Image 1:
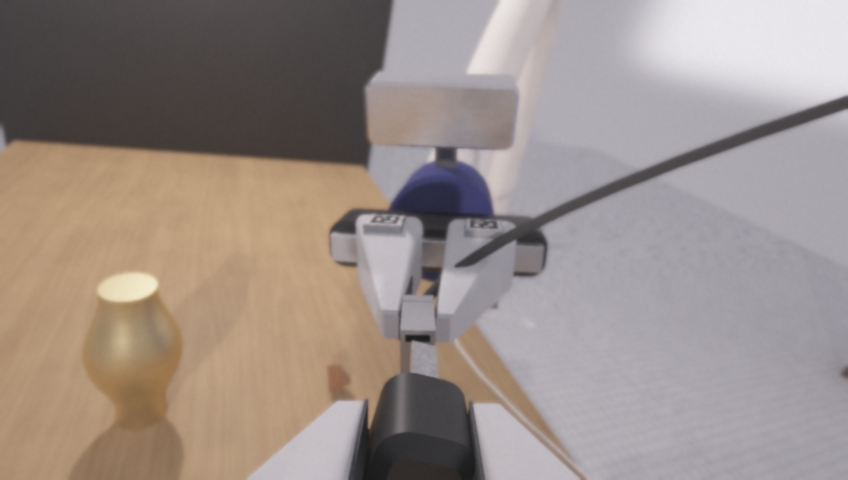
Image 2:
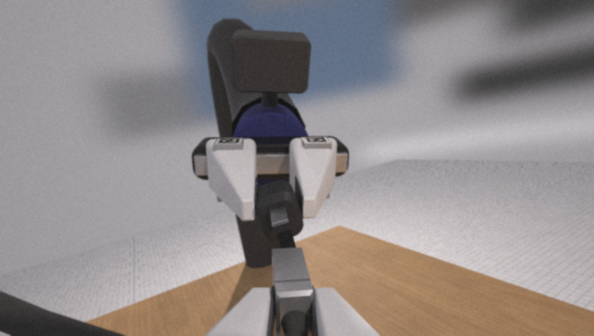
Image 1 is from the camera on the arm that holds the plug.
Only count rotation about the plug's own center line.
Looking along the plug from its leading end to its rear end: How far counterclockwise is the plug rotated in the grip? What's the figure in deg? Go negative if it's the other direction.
+15.1
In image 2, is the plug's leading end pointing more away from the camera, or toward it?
toward
